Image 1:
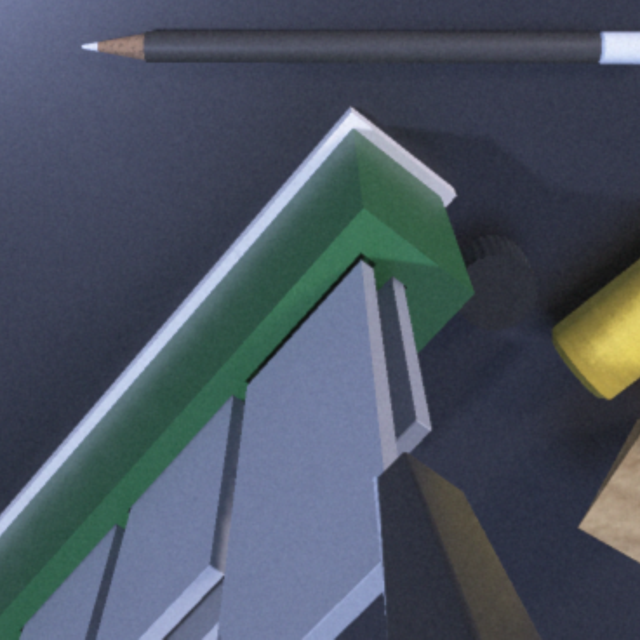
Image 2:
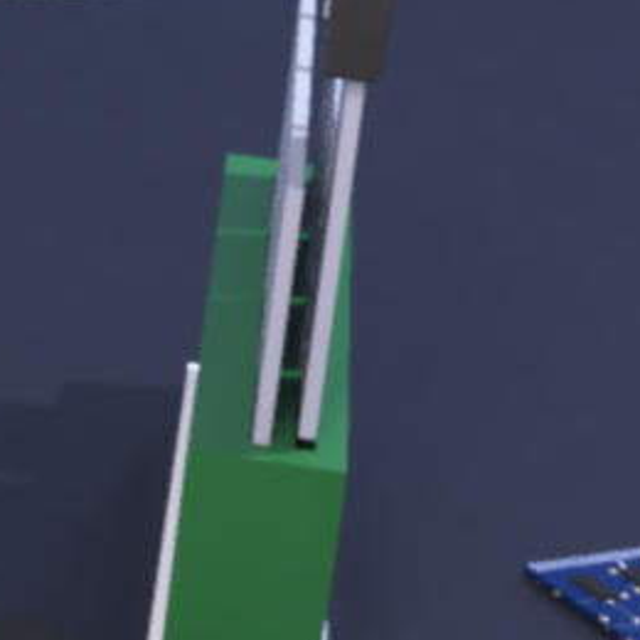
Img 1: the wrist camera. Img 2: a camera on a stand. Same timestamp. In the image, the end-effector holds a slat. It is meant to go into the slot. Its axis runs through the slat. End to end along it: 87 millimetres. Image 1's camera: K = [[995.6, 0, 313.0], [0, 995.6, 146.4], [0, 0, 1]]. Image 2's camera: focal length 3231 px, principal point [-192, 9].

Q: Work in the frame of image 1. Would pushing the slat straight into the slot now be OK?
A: Yes. It's lined up and straight, so slide it straight in.
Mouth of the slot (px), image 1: [309, 323]
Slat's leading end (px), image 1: [308, 328]
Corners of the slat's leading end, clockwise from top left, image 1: [361, 259], [373, 268], [258, 394], [247, 385]
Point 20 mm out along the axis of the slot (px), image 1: [308, 372]
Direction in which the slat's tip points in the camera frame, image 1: [0.00, -0.31, 0.95]
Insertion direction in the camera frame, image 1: [0.00, -0.31, 0.95]
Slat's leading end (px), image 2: [308, 402]
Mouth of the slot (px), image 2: [306, 412]
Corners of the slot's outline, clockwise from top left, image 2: [298, 375], [319, 378], [316, 452], [293, 448]
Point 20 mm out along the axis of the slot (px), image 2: [319, 318]
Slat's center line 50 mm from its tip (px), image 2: [341, 164]
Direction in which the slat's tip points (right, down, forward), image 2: [-0.09, 0.96, 0.27]
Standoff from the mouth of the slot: 2.1 mm
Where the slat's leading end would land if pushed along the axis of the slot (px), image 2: [307, 412]
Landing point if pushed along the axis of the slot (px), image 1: [308, 323]
